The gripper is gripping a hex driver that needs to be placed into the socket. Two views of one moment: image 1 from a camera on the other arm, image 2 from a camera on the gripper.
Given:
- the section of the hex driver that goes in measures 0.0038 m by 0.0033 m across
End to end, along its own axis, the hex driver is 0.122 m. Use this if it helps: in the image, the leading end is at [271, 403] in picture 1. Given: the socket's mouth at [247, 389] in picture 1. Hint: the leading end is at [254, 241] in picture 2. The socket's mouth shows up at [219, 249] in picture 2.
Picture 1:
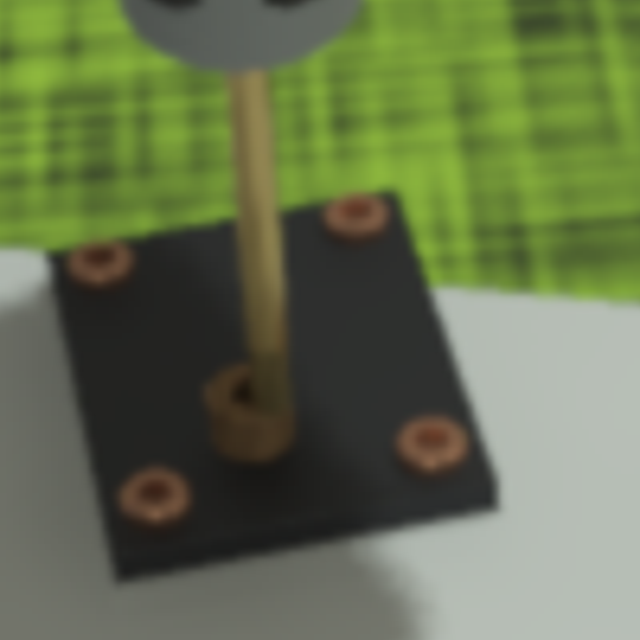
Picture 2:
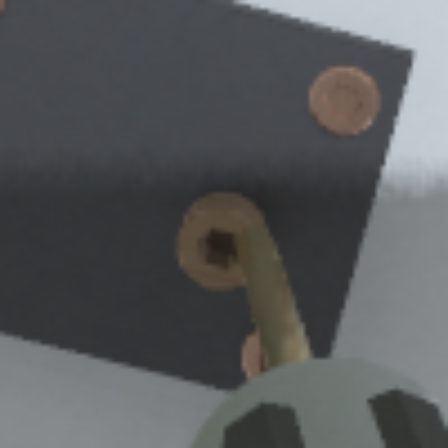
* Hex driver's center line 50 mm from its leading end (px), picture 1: [243, 26]
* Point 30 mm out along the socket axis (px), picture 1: [215, 142]
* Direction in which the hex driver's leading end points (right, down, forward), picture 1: [0.00, 0.54, 0.84]
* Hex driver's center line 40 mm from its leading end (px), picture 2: [301, 406]
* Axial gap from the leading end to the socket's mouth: 0.4 mm
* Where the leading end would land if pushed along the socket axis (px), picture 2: [254, 240]
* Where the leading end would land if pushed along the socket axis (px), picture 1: [272, 406]

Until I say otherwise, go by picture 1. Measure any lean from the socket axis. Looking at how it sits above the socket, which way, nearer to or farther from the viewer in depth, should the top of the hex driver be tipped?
Away from the viewer

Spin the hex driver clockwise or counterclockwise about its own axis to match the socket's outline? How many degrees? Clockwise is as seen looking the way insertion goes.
Can't tell exactly from this view: probably between 25 deg clockwise and 3 deg counterclockwise. A closer look or another angle would help.

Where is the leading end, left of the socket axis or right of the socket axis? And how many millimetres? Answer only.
Right, 2.1 mm

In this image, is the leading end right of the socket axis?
Yes

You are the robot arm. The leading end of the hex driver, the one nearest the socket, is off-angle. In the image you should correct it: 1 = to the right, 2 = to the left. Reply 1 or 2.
1

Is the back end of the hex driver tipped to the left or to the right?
right
